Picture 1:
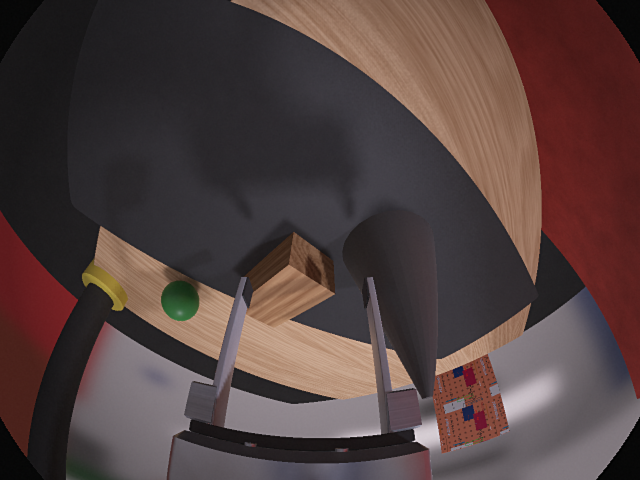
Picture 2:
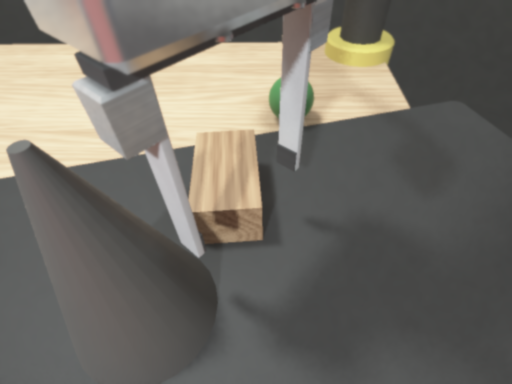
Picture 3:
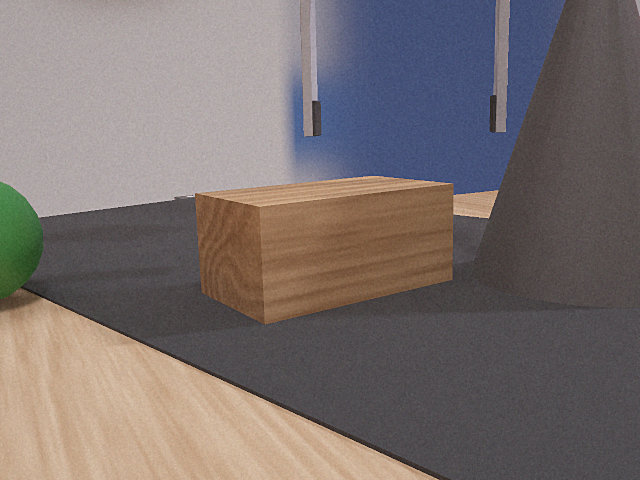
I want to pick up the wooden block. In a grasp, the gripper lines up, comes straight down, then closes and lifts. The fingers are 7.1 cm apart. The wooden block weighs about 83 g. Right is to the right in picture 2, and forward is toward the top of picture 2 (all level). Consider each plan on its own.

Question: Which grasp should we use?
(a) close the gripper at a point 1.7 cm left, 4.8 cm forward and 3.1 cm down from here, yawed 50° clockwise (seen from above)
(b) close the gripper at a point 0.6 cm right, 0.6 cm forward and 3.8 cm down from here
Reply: (a)
